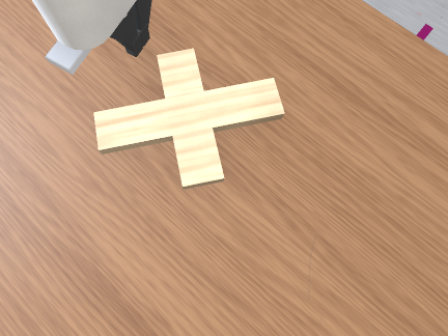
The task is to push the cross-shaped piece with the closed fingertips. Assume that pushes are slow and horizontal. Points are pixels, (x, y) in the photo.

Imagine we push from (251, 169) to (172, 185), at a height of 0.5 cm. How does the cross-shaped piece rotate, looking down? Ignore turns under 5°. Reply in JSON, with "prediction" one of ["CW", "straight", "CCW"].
{"prediction": "CW"}
